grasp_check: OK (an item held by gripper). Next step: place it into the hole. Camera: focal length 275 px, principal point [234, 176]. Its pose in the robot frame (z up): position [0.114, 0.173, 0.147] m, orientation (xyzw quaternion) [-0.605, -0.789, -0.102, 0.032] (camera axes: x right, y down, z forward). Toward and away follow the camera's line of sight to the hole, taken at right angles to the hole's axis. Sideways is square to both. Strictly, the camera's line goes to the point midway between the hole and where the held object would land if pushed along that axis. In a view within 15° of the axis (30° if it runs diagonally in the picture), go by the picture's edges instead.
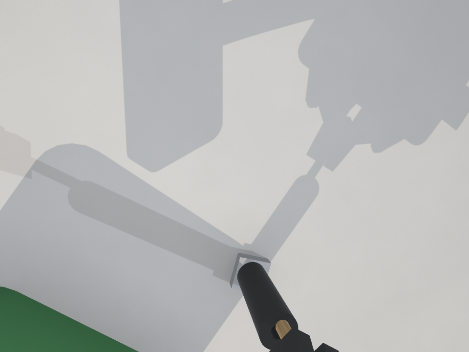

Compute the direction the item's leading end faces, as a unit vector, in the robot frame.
[0.03, 0.01, -1.00]
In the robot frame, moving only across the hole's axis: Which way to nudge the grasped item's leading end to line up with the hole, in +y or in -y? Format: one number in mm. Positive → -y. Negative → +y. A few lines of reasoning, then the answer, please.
Move right ≈ -2.0 mm, along [-0.66, 0.75, 0.00]
Move away from the camera ≈ 3.4 mm, along [0.75, 0.66, 0.00]
y: -2.0 × 0.75 + 3.4 × 0.66 = 0.7 mm
Answer: -0.7
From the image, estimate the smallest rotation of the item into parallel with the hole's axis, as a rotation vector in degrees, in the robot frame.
[-1, 2, 0]
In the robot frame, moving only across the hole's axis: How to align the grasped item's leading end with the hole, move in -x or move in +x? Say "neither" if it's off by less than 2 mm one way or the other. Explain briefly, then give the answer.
Move right ≈ -2.0 mm, along [-0.66, 0.75, 0.00]
Move away from the camera ≈ 3.4 mm, along [0.75, 0.66, 0.00]
x: -2.0 × -0.66 + 3.4 × 0.75 = 3.9 mm
Answer: +x
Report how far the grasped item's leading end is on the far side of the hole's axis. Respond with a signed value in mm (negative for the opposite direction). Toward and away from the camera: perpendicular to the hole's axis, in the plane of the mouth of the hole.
-3.4
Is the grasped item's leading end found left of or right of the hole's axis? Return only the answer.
Right
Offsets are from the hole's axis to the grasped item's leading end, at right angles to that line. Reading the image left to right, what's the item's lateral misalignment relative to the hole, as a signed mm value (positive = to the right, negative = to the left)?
+2.0 mm
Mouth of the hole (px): [278, 331]
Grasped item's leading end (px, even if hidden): [281, 325]
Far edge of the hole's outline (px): [282, 338]
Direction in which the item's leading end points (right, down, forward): [-0.17, -0.09, 0.98]
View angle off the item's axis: 38 degrees
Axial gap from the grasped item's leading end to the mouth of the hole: 1.7 mm
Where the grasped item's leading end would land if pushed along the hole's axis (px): [279, 322]
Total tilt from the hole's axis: 2 degrees
